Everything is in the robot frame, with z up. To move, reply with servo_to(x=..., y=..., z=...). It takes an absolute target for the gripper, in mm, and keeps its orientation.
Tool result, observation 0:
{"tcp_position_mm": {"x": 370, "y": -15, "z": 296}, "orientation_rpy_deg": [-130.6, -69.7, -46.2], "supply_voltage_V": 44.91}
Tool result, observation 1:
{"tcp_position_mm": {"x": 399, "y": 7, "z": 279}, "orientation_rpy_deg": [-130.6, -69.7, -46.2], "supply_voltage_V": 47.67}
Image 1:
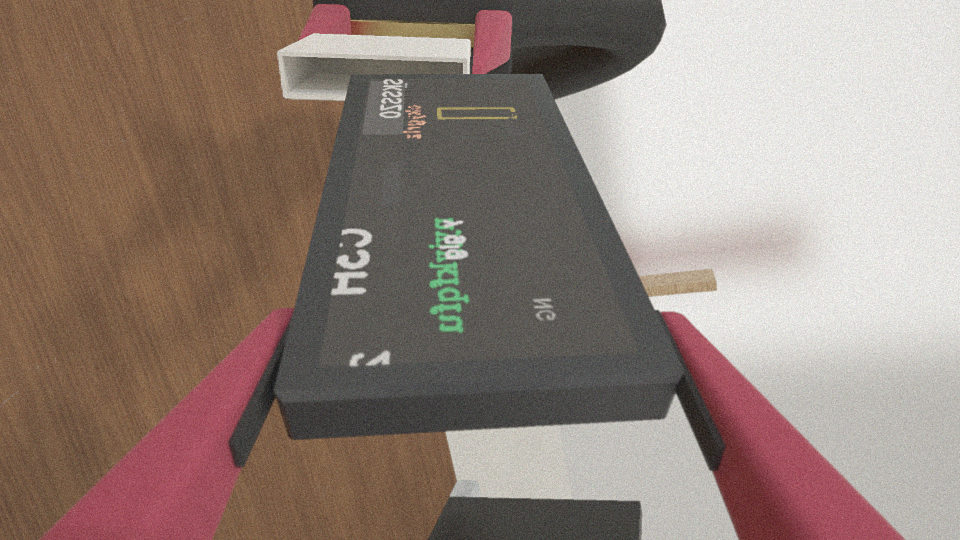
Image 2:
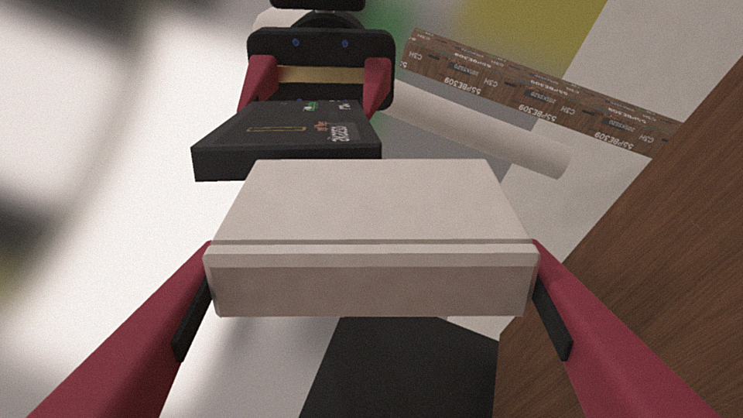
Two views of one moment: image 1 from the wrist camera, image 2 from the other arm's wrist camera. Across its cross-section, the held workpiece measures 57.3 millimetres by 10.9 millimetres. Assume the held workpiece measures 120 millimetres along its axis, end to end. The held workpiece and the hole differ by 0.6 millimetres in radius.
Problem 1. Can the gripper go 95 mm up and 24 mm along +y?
servo_to(x=399, y=31, z=374)
